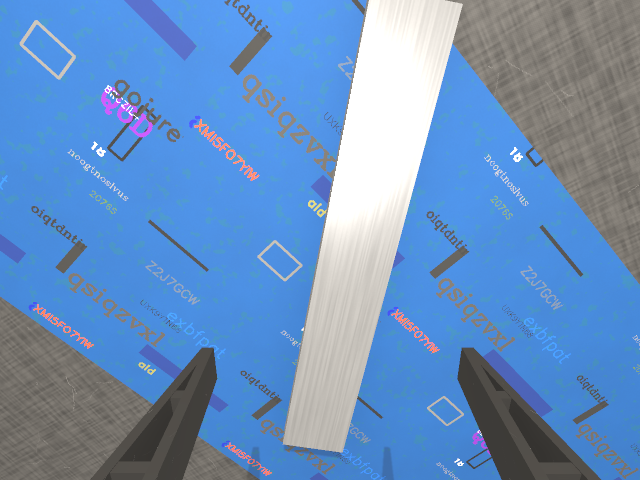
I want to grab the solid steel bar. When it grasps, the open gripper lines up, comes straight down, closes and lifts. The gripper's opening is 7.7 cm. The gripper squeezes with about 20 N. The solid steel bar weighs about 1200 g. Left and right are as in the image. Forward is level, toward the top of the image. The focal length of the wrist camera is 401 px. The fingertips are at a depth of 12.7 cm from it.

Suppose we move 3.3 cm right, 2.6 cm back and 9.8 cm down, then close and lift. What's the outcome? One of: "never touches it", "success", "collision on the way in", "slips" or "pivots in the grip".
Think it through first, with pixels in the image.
Open fingertips: (320, 289) and (456, 289)
Their height above the table: 1.1 cm
Way in: a finger hits the solid steel bar at (320, 282).
Answer: collision on the way in

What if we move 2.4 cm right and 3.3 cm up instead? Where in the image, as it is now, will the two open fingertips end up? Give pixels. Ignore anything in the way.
(281, 453) and (606, 454)

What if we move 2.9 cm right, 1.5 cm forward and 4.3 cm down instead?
(310, 263) and (502, 263)

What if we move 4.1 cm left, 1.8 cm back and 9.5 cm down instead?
(187, 278) and (326, 278)

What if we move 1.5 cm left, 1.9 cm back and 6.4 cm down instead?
(220, 310) and (380, 309)
